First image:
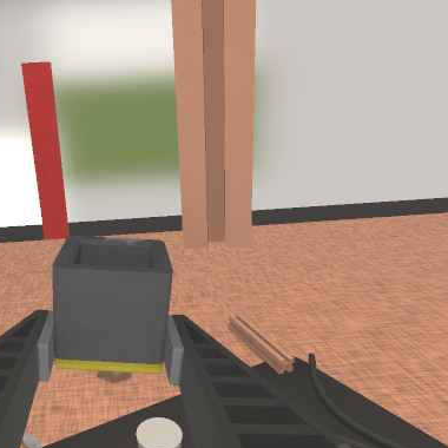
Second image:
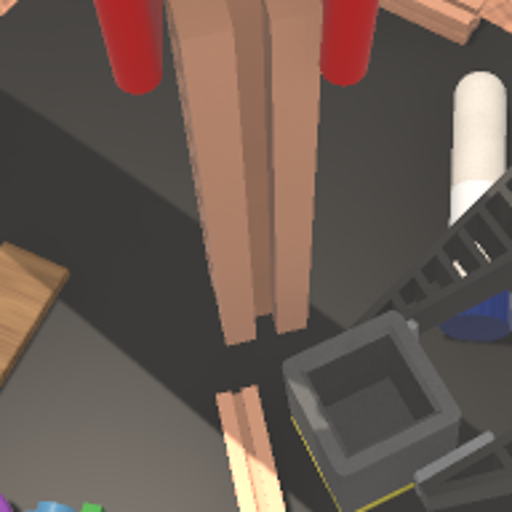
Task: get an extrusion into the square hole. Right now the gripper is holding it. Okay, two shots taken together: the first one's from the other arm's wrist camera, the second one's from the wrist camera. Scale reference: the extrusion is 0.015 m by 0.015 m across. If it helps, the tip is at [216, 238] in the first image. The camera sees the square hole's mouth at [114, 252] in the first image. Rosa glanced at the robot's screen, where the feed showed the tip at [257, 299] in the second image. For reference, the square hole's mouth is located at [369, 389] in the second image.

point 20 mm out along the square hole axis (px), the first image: [118, 158]
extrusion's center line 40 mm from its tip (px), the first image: [213, 52]
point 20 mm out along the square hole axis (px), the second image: [367, 339]
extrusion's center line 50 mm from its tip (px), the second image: [249, 178]
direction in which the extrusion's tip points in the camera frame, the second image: [0.01, 0.44, 0.90]
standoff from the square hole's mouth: 1.7 mm
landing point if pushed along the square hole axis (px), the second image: [258, 303]
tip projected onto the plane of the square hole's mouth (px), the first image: [215, 244]
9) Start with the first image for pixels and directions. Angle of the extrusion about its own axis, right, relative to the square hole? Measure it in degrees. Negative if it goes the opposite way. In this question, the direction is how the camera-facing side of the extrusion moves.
-12
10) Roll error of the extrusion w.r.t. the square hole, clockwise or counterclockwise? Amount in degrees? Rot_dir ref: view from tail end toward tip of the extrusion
clockwise, 12°
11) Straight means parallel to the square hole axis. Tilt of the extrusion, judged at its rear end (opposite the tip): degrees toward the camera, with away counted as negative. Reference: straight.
2°
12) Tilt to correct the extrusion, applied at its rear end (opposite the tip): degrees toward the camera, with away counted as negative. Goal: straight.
-2°
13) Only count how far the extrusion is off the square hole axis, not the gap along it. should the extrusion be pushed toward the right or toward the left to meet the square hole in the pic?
toward the left
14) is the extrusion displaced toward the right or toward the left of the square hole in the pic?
toward the right
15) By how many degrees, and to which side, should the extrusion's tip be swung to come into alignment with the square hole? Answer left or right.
9 degrees, left
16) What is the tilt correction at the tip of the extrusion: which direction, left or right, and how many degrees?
Left, 9°
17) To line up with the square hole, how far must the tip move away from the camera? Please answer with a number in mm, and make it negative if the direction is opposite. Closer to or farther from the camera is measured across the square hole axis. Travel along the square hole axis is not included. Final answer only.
-13.2
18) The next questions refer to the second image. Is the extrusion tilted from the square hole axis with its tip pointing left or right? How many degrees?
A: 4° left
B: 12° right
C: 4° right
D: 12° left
A
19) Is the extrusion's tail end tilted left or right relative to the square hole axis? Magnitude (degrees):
right, 4°
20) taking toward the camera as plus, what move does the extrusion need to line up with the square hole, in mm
+20.1 mm
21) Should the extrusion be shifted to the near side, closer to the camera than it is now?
Yes
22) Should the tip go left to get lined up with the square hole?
no
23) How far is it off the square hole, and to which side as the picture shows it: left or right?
17.8 mm to the left
